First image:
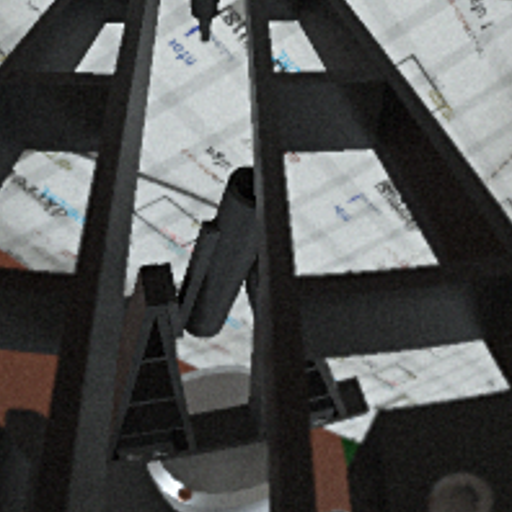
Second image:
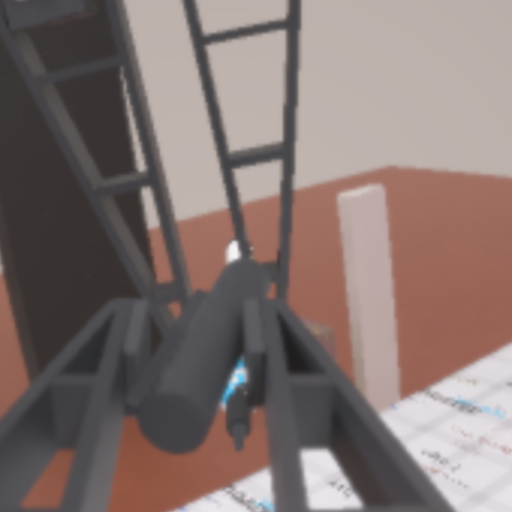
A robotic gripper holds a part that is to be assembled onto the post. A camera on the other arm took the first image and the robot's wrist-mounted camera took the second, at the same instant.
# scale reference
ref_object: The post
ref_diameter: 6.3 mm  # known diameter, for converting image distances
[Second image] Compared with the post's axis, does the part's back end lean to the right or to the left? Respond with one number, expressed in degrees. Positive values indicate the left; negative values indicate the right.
11

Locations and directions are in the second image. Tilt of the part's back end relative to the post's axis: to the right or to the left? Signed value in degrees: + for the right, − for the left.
-11

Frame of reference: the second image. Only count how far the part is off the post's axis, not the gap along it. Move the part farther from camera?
Yes

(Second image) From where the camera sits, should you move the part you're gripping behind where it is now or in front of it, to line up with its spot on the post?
Behind
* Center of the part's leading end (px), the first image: (256, 185)
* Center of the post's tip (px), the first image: (205, 39)
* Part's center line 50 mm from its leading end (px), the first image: (202, 318)
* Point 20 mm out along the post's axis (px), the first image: (206, 105)
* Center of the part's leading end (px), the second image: (245, 281)
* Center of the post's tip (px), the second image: (238, 447)
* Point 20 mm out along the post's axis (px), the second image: (238, 506)
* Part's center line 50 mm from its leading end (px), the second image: (174, 420)
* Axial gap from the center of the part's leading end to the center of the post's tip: 1.1 mm
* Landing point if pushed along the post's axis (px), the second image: (245, 279)
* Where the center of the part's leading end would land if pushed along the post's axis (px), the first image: (256, 182)

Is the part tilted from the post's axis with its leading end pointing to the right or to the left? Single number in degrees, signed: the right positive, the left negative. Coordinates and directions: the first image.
11

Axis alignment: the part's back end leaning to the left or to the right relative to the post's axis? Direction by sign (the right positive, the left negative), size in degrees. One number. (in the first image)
-11

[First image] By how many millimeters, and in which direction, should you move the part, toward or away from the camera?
37.7 mm away from the camera

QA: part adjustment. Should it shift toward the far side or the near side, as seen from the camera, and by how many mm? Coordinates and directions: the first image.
Far side, 37.7 mm
